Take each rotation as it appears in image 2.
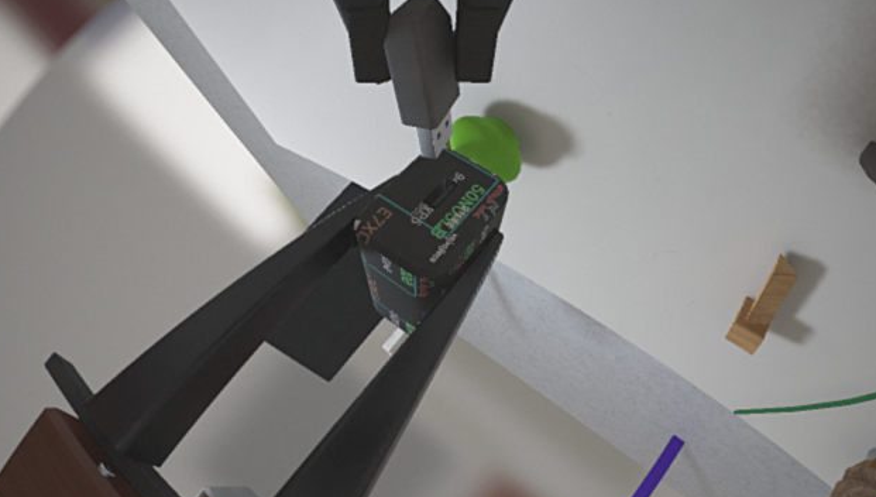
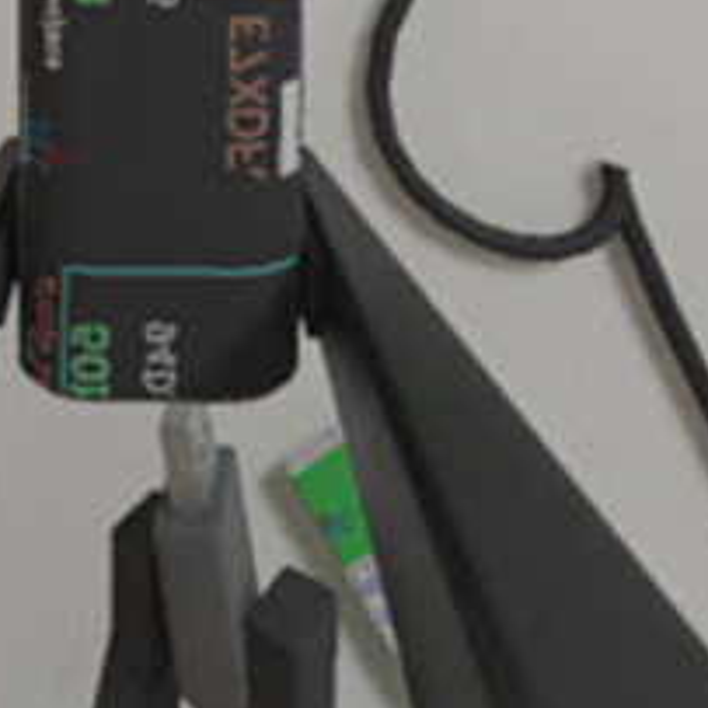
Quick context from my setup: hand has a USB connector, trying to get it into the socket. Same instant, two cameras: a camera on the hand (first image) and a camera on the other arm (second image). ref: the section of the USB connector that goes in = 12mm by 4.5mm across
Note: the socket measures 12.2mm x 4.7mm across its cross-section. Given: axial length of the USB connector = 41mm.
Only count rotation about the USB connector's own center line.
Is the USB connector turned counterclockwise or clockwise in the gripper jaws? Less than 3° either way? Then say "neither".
counterclockwise
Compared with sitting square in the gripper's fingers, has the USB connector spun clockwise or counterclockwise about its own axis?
counterclockwise
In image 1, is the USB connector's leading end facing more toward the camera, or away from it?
away
